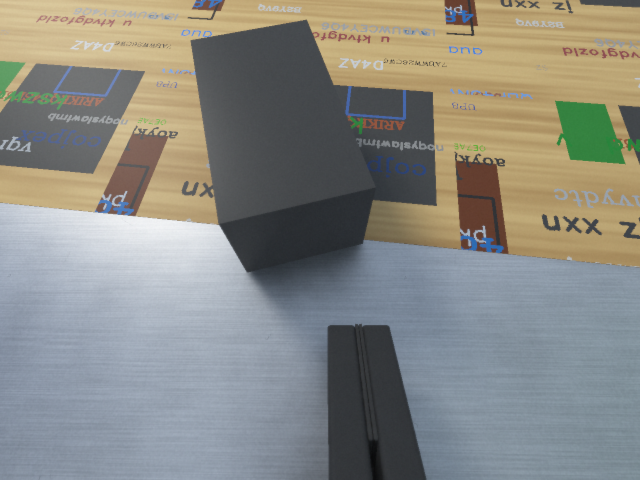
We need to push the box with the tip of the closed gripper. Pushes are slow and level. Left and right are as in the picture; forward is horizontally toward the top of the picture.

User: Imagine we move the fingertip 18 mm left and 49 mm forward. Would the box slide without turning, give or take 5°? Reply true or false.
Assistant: true

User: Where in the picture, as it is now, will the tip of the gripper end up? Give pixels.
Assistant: (301, 217)

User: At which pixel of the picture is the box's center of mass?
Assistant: (277, 143)
